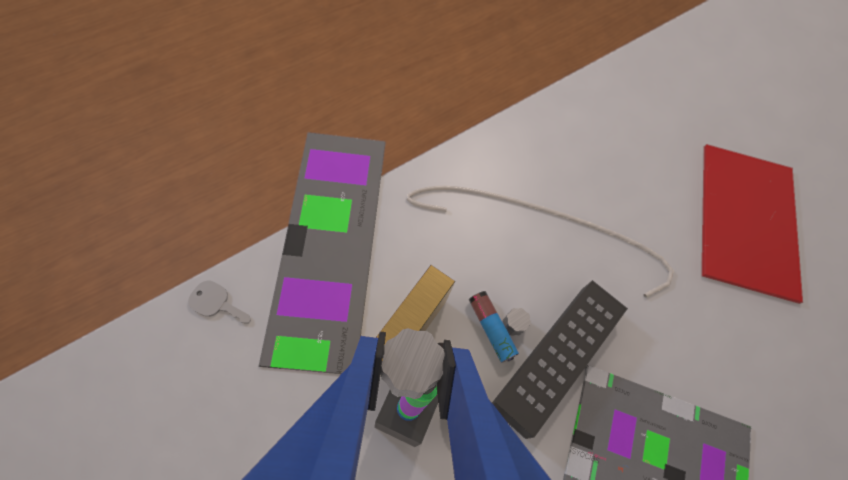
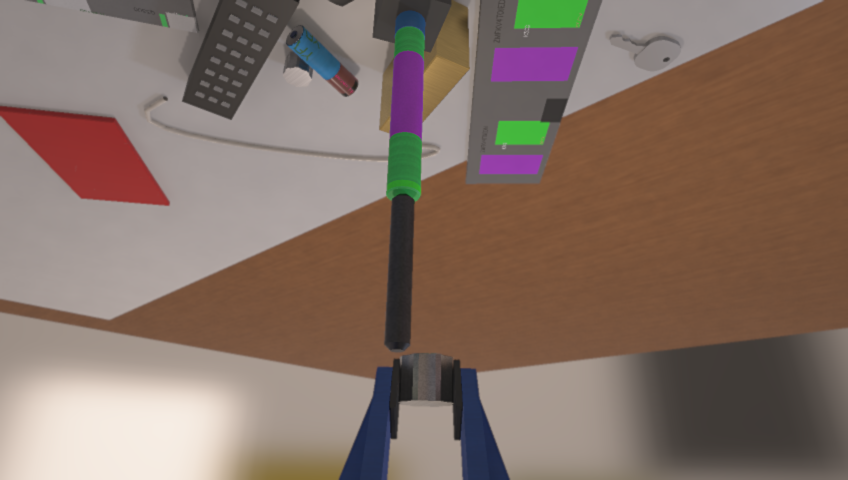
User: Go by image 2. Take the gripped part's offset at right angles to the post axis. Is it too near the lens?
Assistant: Yes

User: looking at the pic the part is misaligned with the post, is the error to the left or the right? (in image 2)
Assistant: to the right

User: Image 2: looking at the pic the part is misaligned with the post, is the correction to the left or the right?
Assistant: to the left
